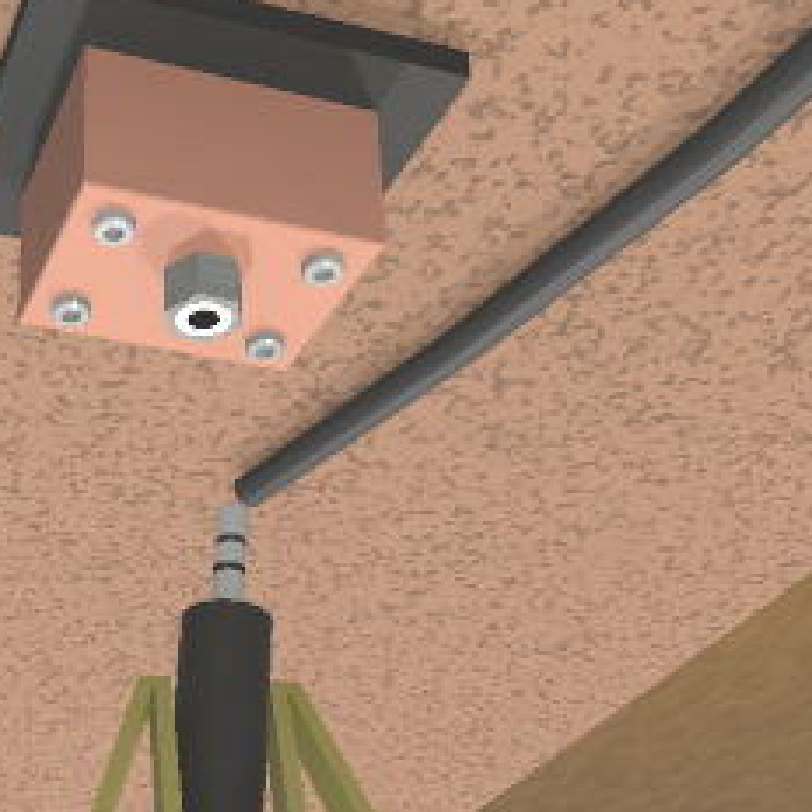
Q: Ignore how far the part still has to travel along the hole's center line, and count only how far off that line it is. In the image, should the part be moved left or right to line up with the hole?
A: Left

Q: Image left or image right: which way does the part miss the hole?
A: Image right

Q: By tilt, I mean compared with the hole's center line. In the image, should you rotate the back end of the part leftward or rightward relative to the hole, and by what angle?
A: Rightward, 4°

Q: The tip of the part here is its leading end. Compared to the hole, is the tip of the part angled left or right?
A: Right.

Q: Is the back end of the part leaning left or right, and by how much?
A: Left, 4°

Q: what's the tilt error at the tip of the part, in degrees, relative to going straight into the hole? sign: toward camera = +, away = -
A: -2°

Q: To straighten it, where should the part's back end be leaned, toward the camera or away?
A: It should be leaned away from the camera.

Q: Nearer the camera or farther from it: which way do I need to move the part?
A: Farther from it.
